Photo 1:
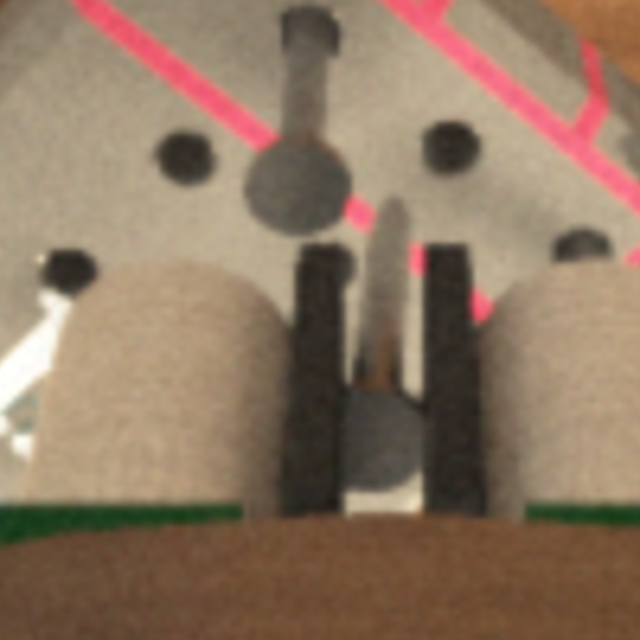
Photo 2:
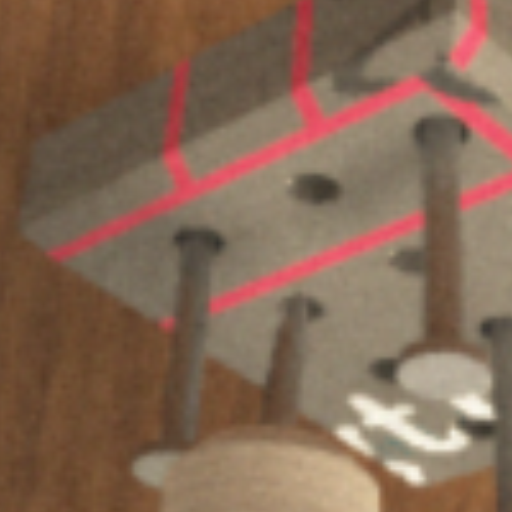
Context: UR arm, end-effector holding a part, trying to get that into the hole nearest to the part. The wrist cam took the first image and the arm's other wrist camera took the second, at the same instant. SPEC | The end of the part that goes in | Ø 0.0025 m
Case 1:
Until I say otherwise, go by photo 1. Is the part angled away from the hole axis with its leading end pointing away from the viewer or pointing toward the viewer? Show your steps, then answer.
If it were straight, the part would be seen about 31° from end-on
It's seen about 25° from end-on
Its back end leans 31 - 25 = 6° toward the viewer, so its leading end points away from the viewer
Final answer: Away
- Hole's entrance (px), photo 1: [450, 148]
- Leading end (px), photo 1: [394, 198]
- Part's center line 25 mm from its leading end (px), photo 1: [372, 420]
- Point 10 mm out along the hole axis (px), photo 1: [455, 236]
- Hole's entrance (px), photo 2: [313, 191]
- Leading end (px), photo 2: [301, 291]
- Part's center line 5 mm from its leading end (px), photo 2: [289, 357]
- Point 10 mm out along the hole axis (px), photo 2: [307, 316]
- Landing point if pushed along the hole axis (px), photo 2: [305, 217]
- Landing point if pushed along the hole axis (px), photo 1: [394, 145]

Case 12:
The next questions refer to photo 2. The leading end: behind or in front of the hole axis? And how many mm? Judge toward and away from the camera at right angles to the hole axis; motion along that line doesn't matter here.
Behind, 3.4 mm

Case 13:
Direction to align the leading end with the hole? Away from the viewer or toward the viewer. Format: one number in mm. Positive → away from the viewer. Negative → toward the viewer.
-3.4
